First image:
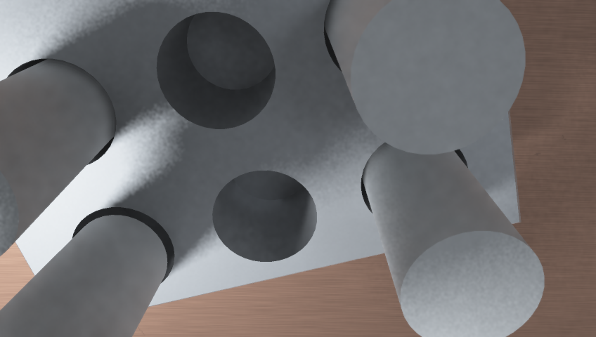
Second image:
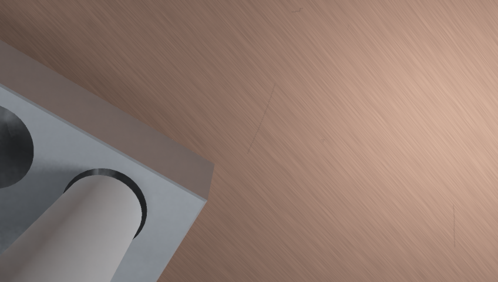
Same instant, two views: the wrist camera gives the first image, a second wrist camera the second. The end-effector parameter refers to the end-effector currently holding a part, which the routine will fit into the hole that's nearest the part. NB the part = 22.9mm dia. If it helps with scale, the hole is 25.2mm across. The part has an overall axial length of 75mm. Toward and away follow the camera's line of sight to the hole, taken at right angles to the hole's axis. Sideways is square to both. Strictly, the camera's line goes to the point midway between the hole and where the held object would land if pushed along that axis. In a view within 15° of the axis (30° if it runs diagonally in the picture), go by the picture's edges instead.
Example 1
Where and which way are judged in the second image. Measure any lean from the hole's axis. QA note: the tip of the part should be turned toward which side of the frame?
Left
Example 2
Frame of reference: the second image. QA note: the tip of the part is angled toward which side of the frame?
Right
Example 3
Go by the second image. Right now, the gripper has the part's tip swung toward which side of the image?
Right
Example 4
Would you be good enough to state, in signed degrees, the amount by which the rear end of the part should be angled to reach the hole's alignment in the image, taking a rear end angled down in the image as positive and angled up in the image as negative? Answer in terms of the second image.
-5.2°
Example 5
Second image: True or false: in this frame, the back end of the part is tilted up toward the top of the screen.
False
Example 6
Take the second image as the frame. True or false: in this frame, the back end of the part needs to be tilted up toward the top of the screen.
True
